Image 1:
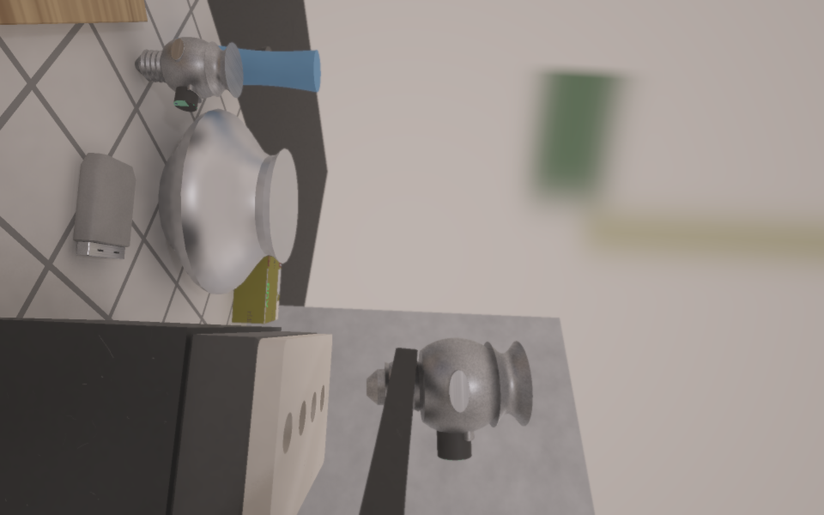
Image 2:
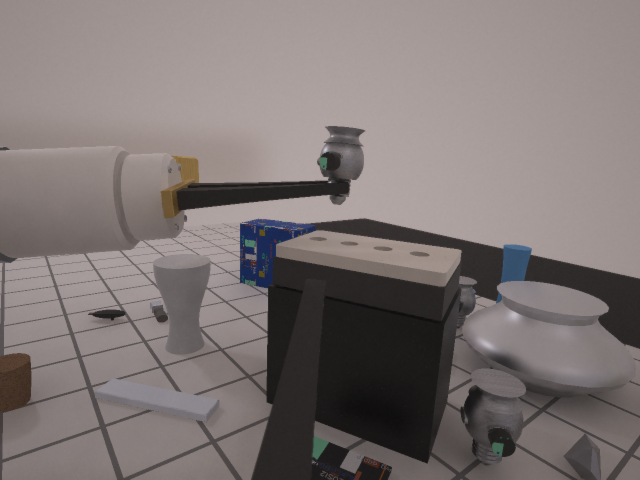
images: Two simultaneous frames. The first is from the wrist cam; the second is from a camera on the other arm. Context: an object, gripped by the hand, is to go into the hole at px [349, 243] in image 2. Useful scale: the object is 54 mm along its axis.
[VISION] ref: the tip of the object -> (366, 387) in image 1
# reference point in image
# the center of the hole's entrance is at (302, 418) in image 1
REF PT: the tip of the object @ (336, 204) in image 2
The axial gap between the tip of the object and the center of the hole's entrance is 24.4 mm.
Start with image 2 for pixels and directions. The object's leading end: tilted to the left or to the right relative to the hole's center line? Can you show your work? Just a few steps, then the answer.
Leading end at (336, 204)
50 mm back along its center line: (344, 134)
If it were straight, that would be at (340, 133)
The difference has a component of 3.9 px to the right
At about 1.41 px/mm, that's 3.9 / 1.41 = 2.8 mm
Its tail end leans asin(2.8 / 50) = 3° that way, so its leading end points to the left
=> Left
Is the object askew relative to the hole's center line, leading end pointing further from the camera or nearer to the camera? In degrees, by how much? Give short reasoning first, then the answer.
If it were straight, the object would be seen about 83° from end-on
It's seen about 85° from end-on
Its tail end leans 85 - 83 = 2° further from the camera, so its leading end points nearer to the camera
=> Nearer, 2°
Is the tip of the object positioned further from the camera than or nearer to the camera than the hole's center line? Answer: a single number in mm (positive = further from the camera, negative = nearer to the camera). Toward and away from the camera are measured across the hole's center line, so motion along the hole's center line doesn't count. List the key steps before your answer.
Image 2: leading end at (336, 204), hole at (349, 243)
Image 1: leading end at (366, 387), hole at (302, 418)
Let g be the gap along the axis, d the offset away from image 2's camera, and s the offset to the right in image 2
s ≈ -10.5 mm
In image 2 it looks 28.2 mm out along the axis: 0.98 g + 0.22 d = 28.2
In image 1 it looks -10.8 mm across the axis (down is positive): -0.83 d - 0.56 s = -10.8
Solving: g = 24.3 mm, d = 20.1 mm
=> 20.1
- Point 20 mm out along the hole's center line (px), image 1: (355, 420)
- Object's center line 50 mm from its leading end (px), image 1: (508, 382)
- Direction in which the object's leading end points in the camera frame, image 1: [-1.00, 0.01, -0.07]
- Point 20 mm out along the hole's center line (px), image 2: (351, 215)
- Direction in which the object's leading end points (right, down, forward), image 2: [-0.10, 0.98, 0.17]
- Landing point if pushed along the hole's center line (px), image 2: (335, 236)
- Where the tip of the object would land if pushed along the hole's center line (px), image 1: (295, 384)
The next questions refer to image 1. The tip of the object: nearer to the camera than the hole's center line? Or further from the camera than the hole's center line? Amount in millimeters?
Nearer, 19.5 mm
